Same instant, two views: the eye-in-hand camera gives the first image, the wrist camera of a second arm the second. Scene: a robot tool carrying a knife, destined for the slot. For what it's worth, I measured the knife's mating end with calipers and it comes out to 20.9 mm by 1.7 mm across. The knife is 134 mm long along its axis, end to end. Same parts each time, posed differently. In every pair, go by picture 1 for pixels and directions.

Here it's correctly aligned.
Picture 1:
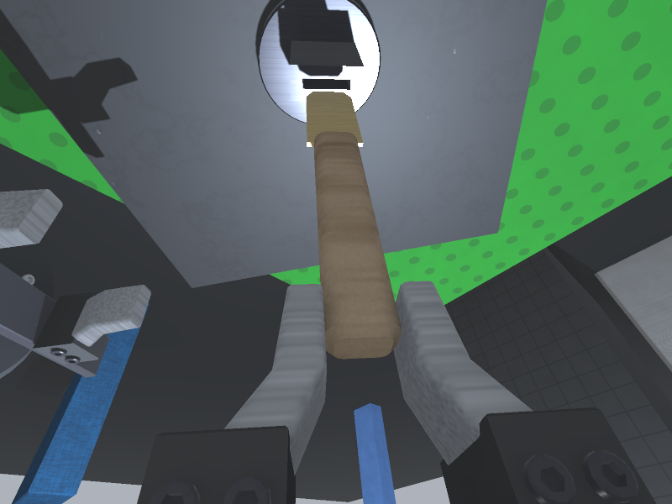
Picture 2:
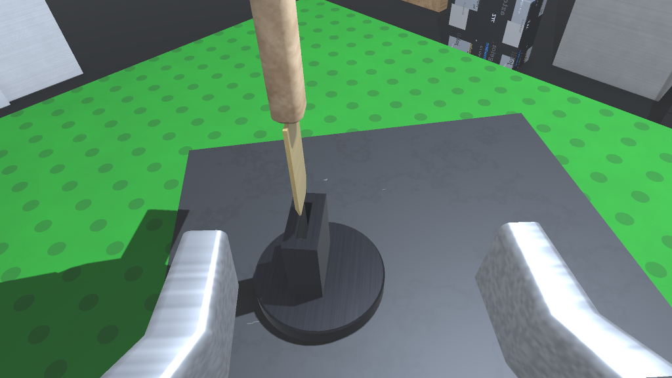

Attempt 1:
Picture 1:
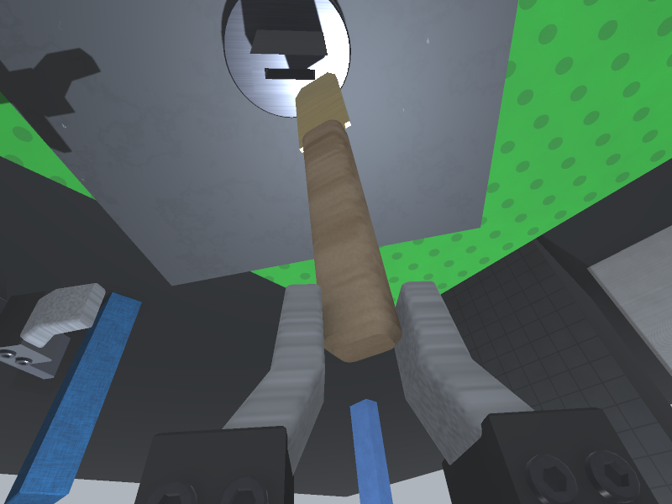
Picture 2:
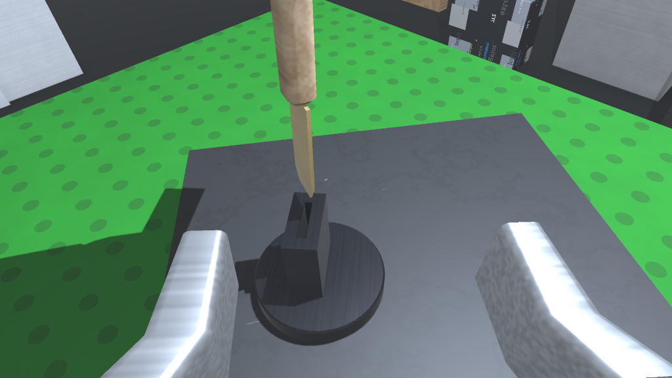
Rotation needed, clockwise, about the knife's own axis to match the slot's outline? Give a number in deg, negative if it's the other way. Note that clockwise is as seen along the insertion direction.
31
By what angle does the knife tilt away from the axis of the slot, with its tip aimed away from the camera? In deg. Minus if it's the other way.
-2
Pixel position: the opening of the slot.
(290, 74)
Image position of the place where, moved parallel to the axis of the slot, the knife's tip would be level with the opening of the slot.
(313, 73)
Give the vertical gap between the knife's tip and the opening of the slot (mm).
10.0

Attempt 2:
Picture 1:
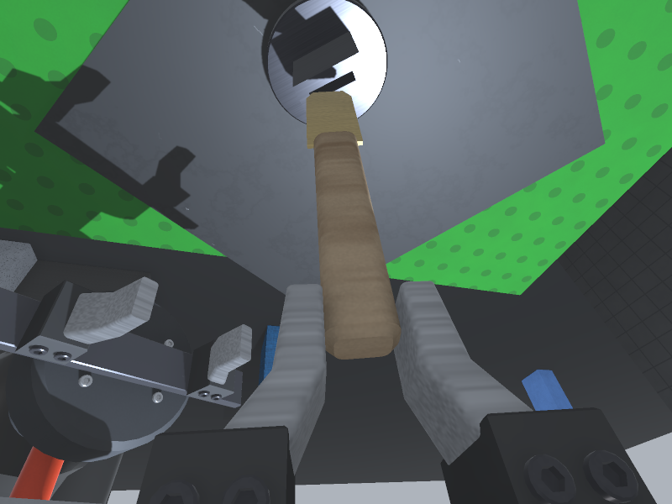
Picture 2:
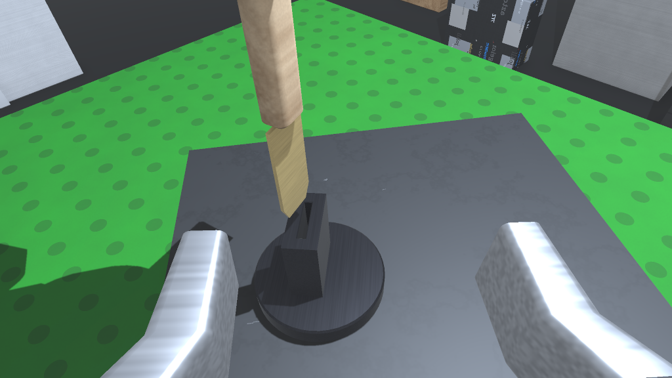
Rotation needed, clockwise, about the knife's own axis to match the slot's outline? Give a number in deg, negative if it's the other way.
-23
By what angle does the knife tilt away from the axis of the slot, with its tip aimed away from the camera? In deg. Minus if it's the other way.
-1
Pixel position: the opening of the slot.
(332, 86)
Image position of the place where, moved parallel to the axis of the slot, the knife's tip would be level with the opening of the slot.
(326, 84)
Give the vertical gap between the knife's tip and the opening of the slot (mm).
11.1

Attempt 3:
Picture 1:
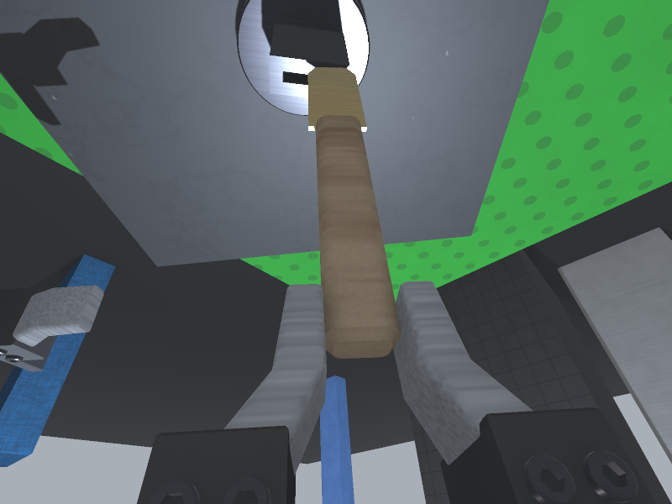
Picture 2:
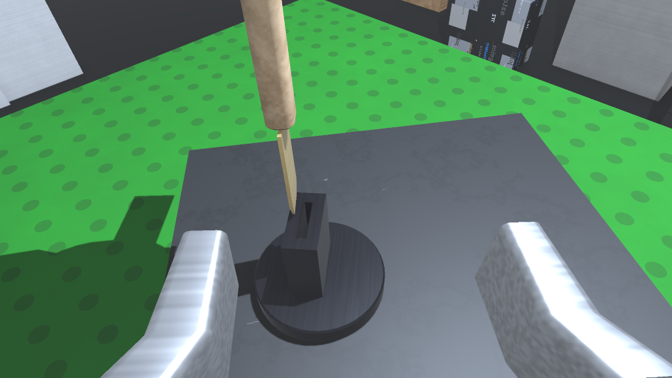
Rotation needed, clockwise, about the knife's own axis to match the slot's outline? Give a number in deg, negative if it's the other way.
6
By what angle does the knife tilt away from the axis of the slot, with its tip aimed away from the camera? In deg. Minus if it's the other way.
0
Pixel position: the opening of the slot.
(308, 80)
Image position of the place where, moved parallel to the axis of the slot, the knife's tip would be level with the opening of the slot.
(330, 68)
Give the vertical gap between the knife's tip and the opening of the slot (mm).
0.5

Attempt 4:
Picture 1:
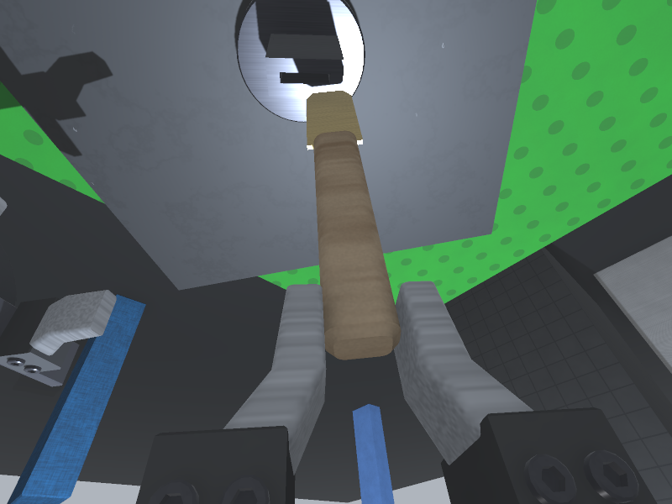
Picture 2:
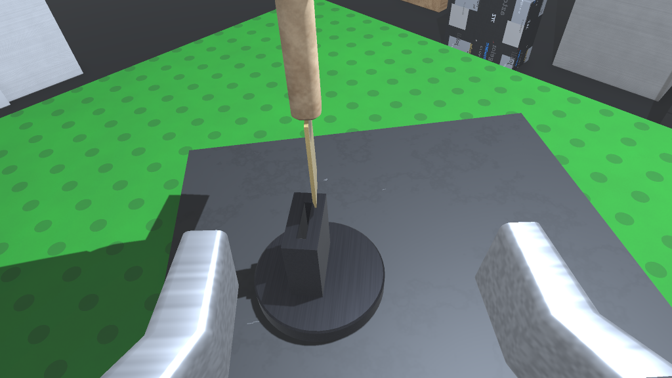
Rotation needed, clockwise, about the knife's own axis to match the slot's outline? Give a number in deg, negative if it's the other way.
7
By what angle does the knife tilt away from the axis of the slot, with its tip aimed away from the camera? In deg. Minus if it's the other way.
0
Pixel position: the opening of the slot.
(305, 78)
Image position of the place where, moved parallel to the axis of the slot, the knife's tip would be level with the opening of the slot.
(327, 88)
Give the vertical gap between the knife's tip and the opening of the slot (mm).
4.9
